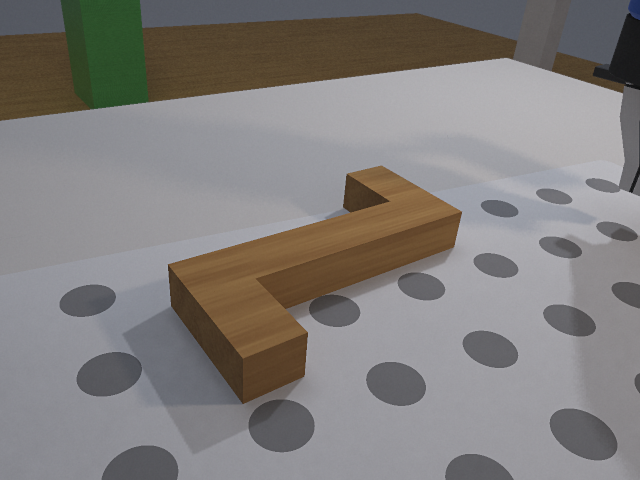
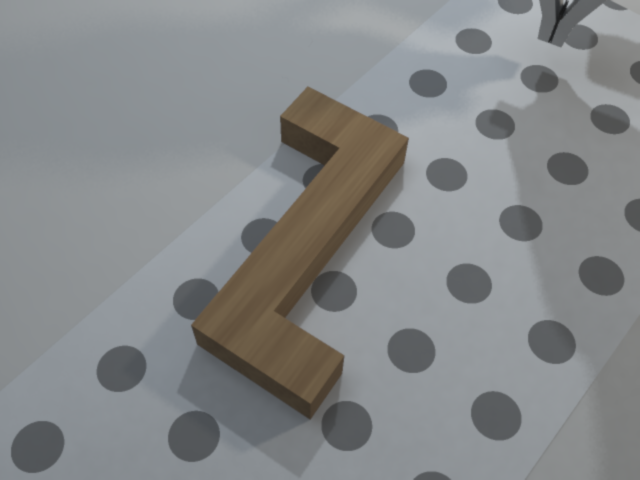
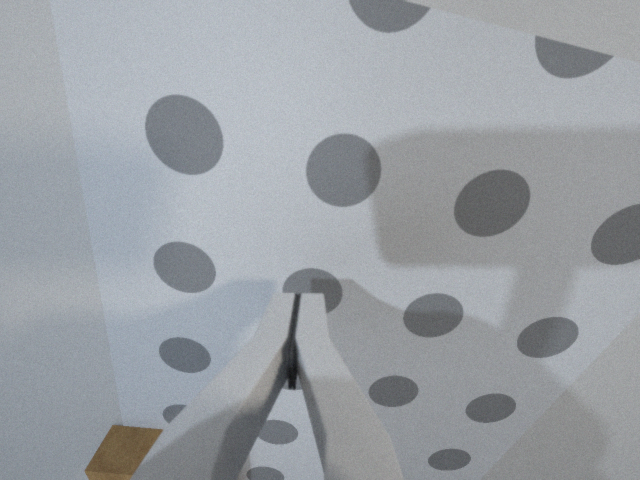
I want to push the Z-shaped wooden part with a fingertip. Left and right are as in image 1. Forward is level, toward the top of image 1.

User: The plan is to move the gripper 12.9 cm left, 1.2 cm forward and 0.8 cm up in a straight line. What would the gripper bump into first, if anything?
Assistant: Nothing
